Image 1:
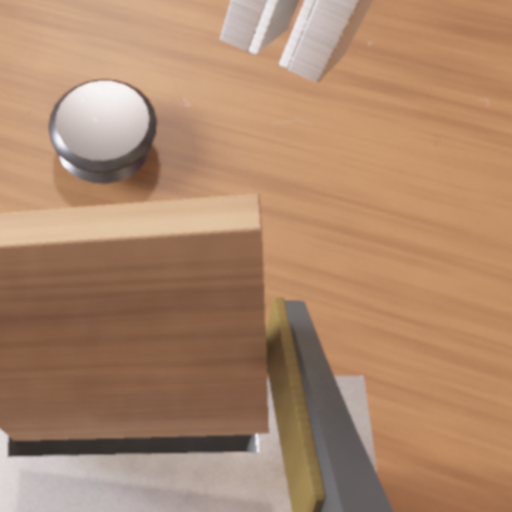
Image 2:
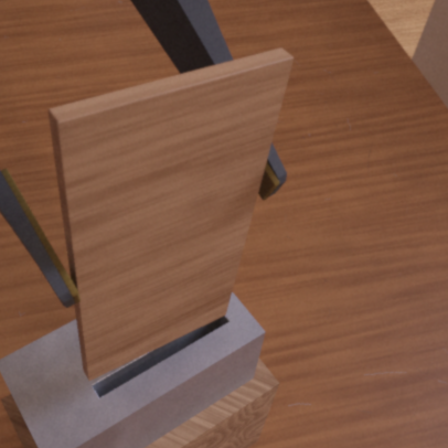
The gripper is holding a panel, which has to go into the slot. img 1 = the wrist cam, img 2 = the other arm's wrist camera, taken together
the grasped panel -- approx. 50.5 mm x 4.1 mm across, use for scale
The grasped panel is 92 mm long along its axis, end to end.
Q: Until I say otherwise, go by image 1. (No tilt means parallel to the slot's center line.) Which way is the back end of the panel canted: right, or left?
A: It's canted left.
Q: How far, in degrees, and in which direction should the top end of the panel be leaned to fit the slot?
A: 7° to the right
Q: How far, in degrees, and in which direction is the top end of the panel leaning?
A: 7° to the left
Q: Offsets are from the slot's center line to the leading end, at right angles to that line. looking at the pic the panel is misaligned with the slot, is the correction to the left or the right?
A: to the left
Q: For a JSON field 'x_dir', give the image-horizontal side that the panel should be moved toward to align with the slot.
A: left
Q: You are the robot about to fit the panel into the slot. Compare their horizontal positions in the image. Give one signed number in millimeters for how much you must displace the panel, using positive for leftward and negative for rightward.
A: +1.7 mm
